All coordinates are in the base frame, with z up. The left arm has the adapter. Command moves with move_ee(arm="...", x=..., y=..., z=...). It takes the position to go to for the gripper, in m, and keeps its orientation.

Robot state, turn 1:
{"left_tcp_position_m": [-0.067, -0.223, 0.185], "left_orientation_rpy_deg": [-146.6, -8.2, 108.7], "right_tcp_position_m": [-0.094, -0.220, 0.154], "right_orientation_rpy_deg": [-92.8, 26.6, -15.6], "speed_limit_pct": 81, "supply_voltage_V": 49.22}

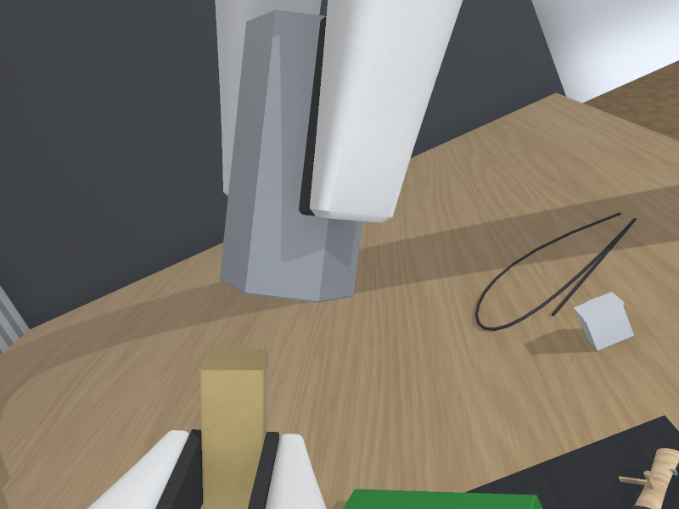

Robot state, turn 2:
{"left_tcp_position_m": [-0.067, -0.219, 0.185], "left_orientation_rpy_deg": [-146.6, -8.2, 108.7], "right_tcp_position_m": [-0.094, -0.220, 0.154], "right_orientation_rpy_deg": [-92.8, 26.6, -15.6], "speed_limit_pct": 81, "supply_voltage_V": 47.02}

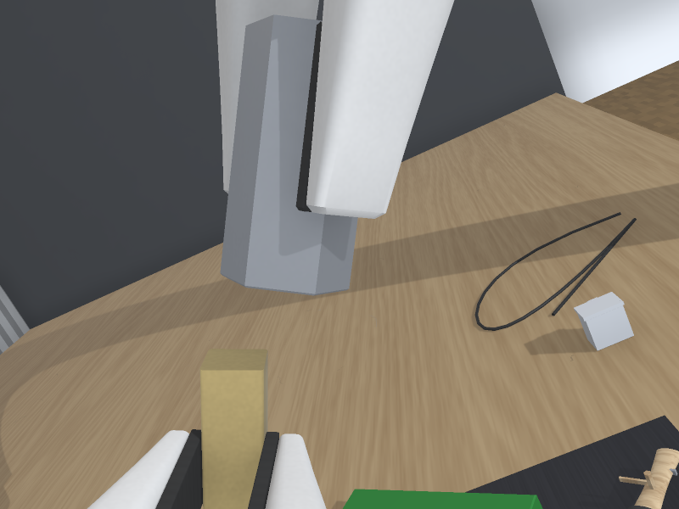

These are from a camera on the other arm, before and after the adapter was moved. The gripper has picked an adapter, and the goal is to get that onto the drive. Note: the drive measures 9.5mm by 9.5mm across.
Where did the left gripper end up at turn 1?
[-0.067, -0.223, 0.185]
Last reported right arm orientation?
[-92.8, 26.6, -15.6]
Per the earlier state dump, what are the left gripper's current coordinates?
[-0.067, -0.219, 0.185]
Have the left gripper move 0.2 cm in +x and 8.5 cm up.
move_ee(arm="left", x=-0.065, y=-0.219, z=0.270)
